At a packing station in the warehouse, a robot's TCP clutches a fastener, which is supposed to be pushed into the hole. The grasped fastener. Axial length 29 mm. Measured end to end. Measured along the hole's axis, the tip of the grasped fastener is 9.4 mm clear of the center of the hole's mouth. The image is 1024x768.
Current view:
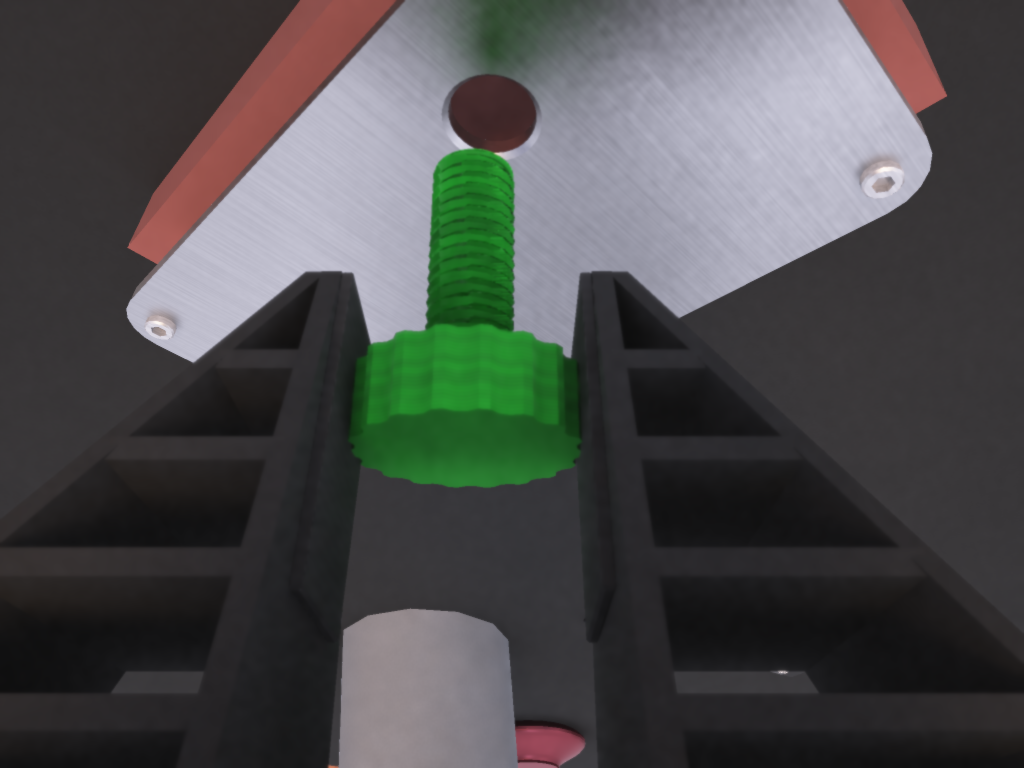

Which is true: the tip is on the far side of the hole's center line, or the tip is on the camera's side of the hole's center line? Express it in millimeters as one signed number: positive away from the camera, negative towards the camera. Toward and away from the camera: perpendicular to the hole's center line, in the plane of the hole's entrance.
0
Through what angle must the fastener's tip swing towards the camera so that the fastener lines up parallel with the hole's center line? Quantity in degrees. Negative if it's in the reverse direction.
-10
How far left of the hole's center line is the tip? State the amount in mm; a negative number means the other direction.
1
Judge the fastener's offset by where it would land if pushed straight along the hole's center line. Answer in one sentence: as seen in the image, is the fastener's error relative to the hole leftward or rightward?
Its error is leftward.
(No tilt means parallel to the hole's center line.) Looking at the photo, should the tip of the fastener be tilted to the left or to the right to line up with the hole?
To the right.
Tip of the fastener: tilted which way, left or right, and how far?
5° to the left
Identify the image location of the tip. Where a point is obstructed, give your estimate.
x=474, y=174
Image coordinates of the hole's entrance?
x=491, y=119
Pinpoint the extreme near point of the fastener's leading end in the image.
x=478, y=147
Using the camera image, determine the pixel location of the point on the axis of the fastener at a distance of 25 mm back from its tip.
x=467, y=412
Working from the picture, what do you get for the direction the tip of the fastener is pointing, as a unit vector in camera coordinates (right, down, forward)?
[0.00, -0.91, 0.42]
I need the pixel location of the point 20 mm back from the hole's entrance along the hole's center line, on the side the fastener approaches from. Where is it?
x=472, y=257
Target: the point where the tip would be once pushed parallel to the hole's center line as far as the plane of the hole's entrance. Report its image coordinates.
x=482, y=115
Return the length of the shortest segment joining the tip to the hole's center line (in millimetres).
1 mm
